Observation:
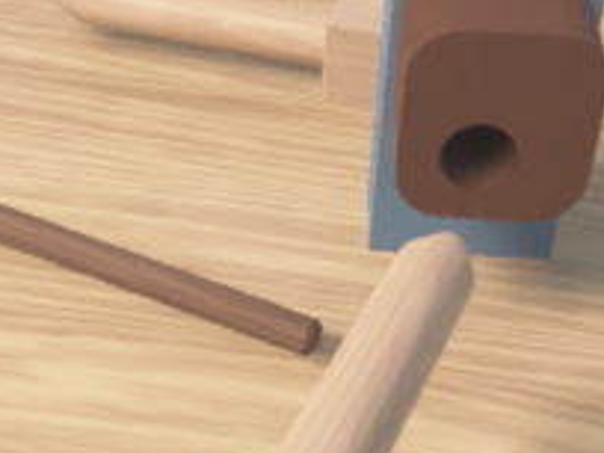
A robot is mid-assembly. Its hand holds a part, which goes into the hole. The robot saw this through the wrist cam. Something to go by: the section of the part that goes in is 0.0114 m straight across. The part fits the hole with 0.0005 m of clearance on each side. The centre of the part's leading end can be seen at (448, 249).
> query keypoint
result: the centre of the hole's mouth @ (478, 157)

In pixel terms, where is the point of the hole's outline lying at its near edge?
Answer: (475, 124)
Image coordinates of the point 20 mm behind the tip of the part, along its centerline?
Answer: (404, 328)
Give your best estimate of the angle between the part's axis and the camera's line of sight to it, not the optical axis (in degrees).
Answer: 35
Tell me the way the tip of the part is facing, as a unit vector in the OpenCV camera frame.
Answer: [0.34, -0.59, 0.73]
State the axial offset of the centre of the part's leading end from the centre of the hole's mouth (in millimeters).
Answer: 31.5
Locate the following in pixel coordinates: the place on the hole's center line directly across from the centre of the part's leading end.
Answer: (493, 287)
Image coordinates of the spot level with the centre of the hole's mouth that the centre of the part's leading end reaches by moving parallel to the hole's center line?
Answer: (437, 120)
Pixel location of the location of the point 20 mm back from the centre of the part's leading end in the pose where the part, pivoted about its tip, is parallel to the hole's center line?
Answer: (456, 348)
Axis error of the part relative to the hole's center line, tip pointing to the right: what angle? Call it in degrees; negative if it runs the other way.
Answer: 19
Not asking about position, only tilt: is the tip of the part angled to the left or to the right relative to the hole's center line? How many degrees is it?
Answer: 19° right
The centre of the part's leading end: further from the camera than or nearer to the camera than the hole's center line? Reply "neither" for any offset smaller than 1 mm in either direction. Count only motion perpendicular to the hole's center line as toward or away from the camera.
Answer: nearer
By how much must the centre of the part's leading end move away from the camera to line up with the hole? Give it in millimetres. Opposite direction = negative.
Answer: 7.7
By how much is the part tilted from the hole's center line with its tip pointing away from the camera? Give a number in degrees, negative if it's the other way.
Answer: 10
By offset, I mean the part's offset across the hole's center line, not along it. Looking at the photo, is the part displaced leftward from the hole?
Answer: Yes
